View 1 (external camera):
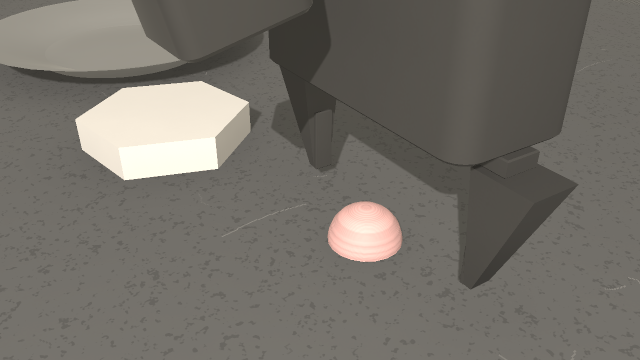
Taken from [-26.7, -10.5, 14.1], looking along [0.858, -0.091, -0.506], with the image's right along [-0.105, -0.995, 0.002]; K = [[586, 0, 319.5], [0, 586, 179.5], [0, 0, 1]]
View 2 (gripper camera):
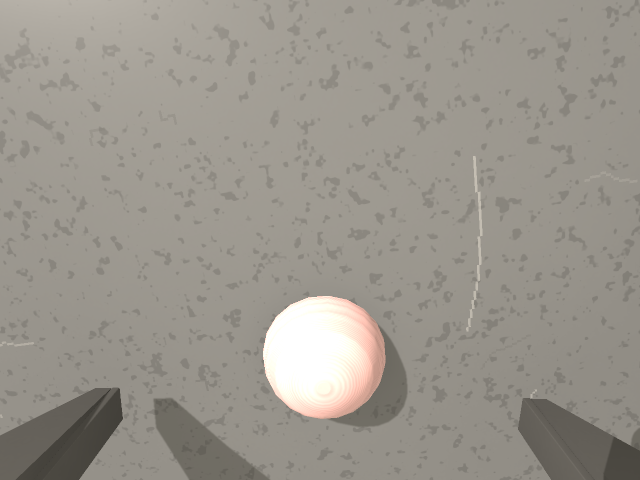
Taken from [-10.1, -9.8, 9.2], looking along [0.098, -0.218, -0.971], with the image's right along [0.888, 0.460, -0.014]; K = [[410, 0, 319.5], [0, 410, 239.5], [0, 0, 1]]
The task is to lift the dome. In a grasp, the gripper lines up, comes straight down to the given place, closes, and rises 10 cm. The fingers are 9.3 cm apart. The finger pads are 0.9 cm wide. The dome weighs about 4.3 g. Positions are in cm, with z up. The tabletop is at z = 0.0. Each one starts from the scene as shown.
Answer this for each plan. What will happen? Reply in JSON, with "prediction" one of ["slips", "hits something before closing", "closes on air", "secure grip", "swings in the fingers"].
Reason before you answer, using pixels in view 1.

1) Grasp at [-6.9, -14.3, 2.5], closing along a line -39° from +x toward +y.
Open fingertips: [295, 232] and [413, 132]
Their height above the table: 2.5 cm
Way in: clear.
Between the pads: nothing. They close 1.0 cm short of it.
Answer: {"prediction": "closes on air"}

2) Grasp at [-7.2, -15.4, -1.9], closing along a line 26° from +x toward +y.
Open fingertips: [327, 213] and [462, 331]
Their height above the table: -1.9 cm
Way in: a finger hits the table at [332, 178].
Answer: {"prediction": "hits something before closing"}
